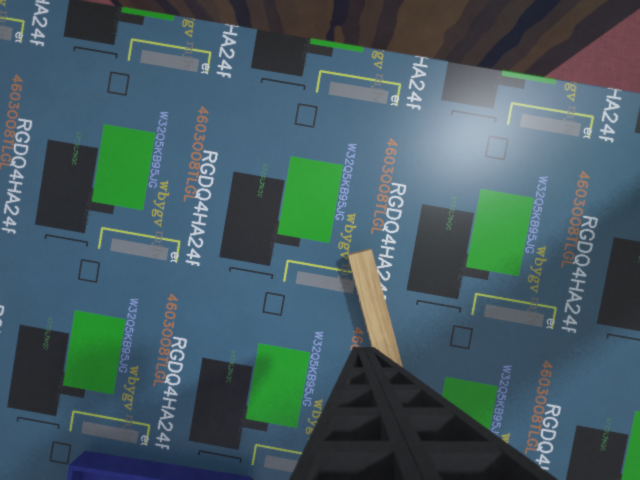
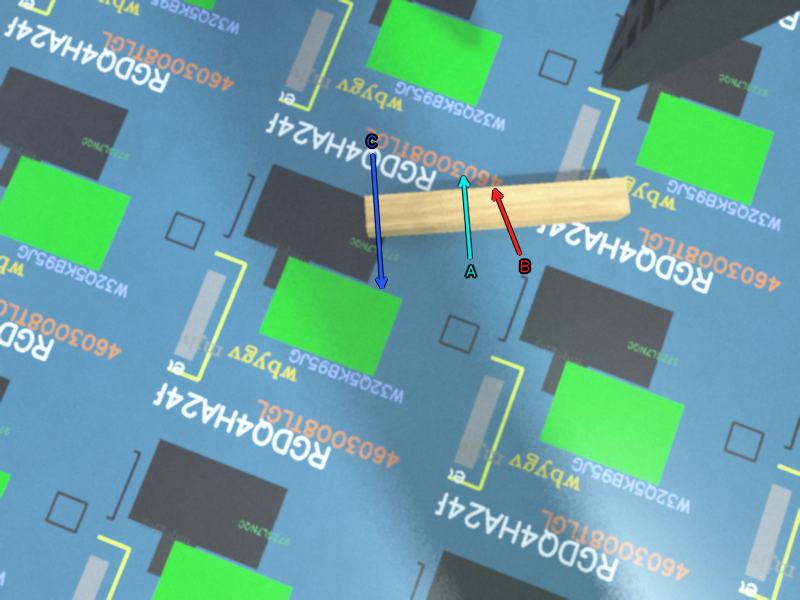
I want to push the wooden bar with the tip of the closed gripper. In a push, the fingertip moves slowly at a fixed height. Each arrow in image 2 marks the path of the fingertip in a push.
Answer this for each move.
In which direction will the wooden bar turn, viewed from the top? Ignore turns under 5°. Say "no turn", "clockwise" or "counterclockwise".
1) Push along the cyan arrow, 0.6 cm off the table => clockwise
